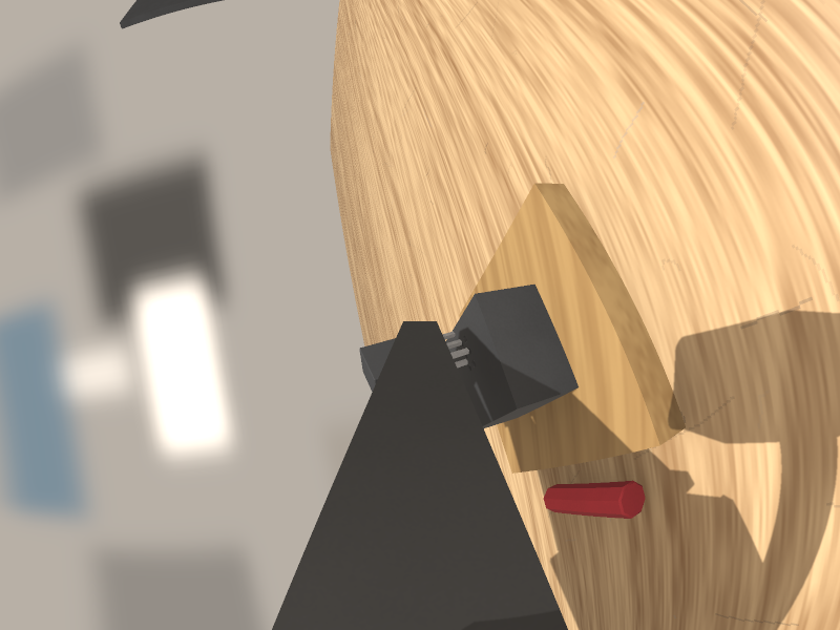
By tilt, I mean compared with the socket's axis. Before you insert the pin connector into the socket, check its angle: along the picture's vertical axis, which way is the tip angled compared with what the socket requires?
Up
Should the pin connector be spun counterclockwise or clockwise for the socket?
Clockwise
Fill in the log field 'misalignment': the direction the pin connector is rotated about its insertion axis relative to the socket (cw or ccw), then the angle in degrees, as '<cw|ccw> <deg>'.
ccw 29
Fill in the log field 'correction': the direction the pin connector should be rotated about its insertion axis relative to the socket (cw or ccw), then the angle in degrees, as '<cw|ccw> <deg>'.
cw 29
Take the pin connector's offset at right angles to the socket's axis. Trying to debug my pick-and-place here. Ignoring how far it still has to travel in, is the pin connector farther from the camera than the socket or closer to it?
Closer
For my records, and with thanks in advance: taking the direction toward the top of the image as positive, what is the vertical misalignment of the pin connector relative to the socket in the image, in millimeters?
+2.8 mm
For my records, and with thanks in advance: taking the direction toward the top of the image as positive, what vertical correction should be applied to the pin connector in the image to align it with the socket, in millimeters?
-2.8 mm
